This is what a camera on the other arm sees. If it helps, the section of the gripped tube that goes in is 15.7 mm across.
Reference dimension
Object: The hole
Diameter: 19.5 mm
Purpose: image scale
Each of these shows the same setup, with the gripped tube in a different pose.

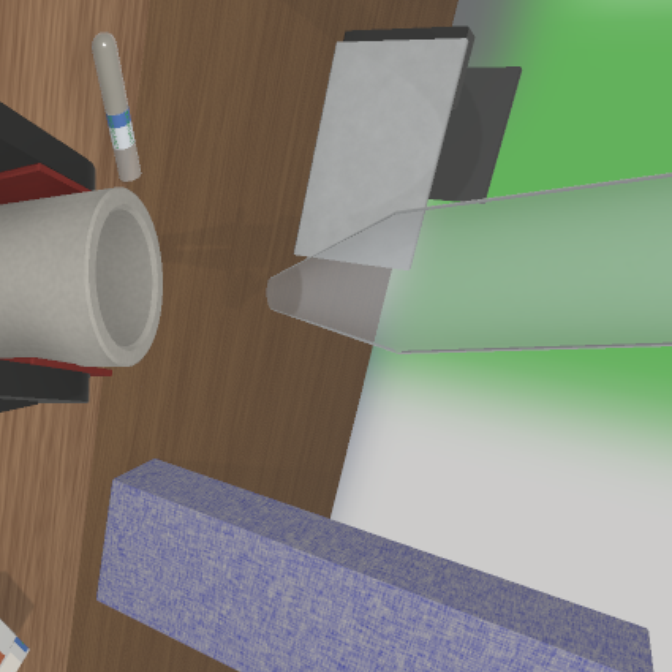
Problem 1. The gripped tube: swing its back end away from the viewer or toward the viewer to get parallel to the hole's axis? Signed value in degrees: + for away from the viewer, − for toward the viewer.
4
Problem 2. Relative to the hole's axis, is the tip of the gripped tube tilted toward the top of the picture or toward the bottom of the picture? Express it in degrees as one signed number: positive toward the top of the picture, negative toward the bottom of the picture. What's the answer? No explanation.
-2
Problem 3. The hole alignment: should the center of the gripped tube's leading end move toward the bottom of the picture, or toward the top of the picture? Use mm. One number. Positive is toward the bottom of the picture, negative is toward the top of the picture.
-3.2
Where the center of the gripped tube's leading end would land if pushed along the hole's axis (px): [115, 302]

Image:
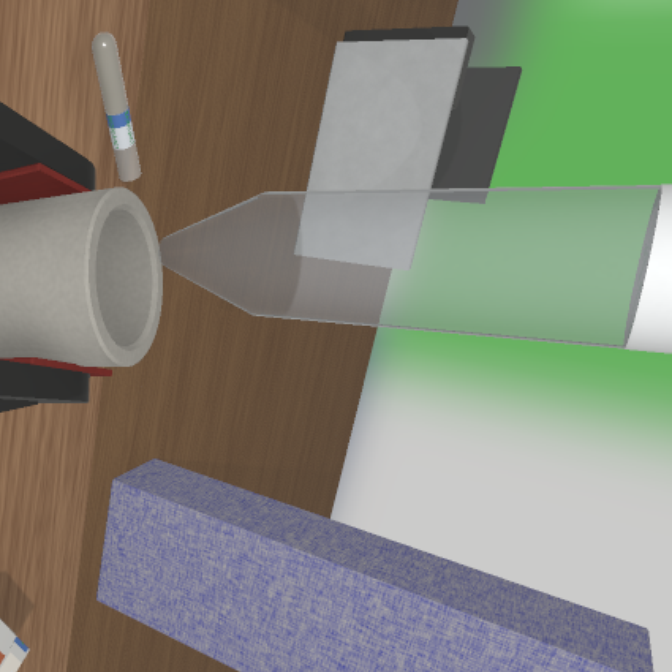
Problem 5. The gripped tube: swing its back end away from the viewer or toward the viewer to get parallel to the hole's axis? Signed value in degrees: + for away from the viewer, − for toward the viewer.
6
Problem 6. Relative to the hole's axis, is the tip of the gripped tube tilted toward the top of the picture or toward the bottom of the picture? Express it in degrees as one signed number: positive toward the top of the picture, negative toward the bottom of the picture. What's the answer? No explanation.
7
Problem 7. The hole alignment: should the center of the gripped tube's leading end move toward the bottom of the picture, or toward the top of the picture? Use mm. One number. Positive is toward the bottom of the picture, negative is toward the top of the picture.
3.4
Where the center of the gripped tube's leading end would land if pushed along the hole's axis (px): [132, 254]

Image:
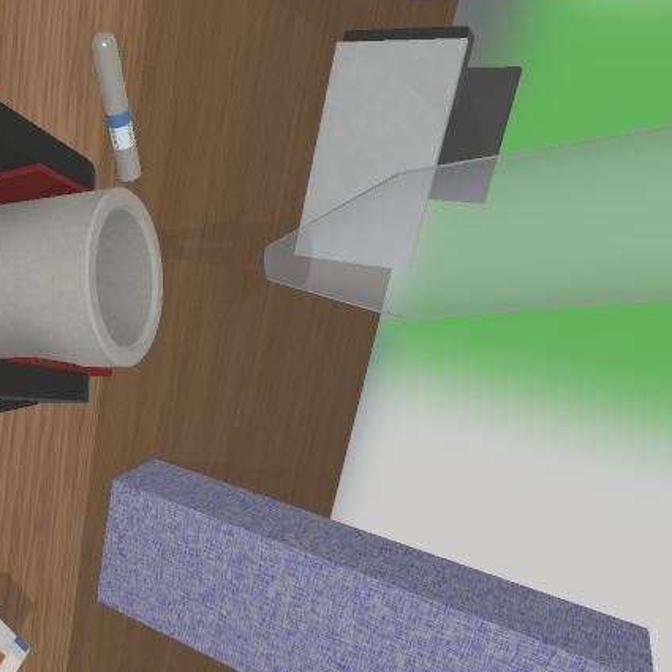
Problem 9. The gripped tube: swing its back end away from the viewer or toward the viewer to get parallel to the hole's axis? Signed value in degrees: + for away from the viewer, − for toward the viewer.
-2
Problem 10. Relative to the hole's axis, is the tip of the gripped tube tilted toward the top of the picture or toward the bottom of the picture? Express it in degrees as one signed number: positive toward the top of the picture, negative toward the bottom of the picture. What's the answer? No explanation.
-3
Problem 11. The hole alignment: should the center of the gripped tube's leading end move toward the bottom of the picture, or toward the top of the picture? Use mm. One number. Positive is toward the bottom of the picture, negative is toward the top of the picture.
0.6
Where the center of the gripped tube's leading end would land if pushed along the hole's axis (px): [105, 275]

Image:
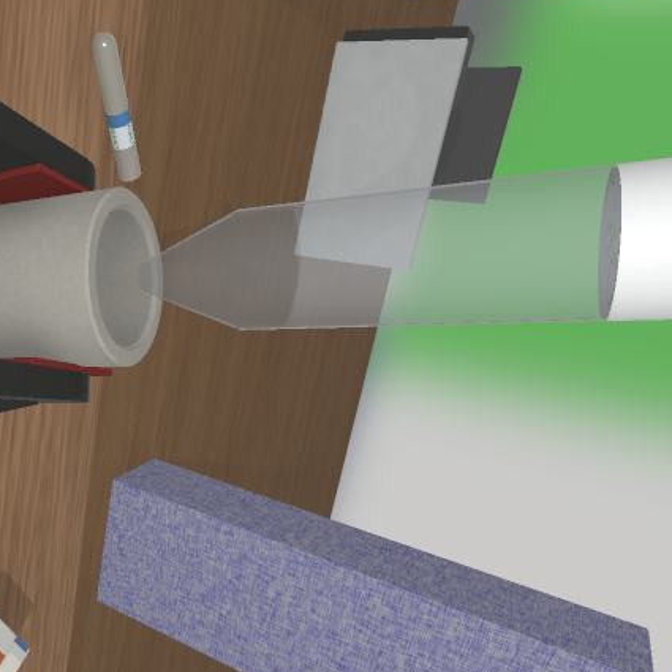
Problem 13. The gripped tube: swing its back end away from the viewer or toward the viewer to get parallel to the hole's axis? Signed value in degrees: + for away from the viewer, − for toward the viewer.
0
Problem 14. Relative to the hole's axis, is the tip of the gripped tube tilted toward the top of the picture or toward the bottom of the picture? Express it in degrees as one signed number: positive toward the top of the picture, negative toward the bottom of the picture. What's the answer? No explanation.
0
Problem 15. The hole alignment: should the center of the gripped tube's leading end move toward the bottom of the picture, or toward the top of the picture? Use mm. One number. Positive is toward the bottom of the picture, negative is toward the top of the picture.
0.0
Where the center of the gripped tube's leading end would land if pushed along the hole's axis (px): [129, 278]

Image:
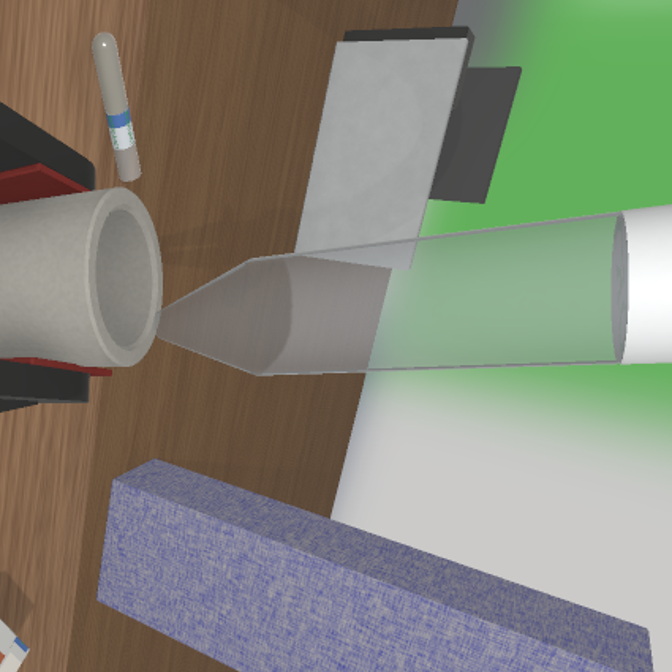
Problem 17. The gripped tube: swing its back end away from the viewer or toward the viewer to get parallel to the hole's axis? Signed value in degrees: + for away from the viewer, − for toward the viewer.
2
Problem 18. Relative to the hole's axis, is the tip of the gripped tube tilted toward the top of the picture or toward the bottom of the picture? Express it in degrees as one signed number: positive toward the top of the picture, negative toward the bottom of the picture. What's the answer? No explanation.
-3
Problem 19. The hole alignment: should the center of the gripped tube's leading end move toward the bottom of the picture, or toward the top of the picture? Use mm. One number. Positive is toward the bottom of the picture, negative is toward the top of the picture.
-6.9
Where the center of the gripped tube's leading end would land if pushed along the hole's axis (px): [138, 325]

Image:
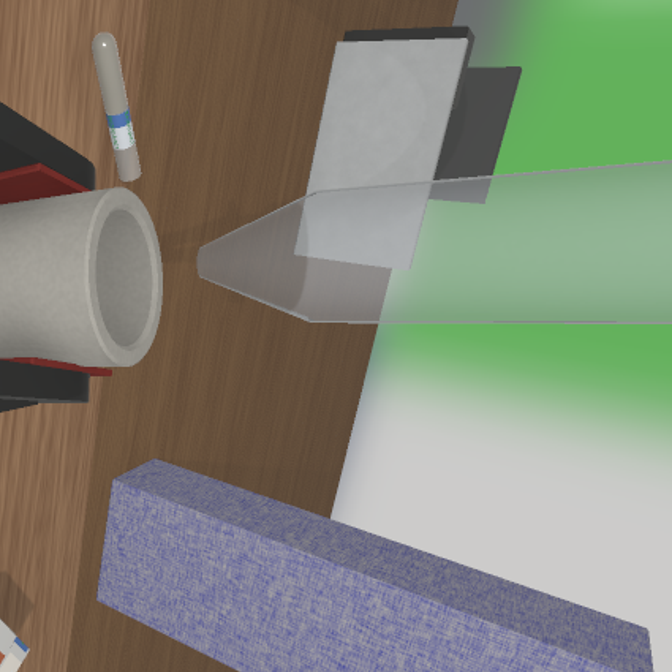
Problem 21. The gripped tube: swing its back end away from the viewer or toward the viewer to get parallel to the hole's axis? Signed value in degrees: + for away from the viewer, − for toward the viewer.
-2
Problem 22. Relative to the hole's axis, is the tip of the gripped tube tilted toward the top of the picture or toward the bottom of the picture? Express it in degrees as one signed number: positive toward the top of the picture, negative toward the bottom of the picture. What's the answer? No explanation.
2
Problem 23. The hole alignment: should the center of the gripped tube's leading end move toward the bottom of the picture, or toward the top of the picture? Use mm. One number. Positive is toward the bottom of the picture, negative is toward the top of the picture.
1.4
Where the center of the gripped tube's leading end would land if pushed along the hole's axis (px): [119, 268]

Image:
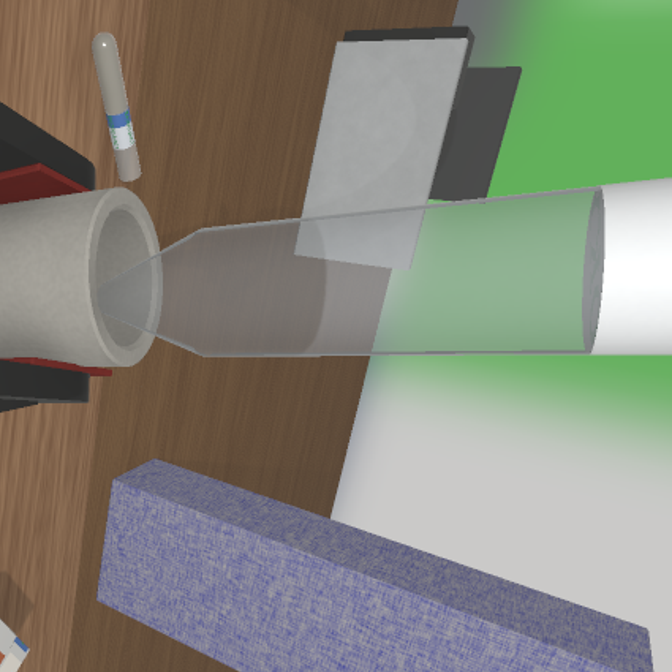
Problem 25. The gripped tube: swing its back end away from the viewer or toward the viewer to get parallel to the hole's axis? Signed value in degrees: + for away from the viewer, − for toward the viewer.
0
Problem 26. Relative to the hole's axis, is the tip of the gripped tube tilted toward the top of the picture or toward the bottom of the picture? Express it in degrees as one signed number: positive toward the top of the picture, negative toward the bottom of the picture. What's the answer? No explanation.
0
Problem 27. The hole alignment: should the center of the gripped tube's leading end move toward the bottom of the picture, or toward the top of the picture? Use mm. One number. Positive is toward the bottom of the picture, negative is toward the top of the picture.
-2.6
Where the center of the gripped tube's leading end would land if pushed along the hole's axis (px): [103, 298]
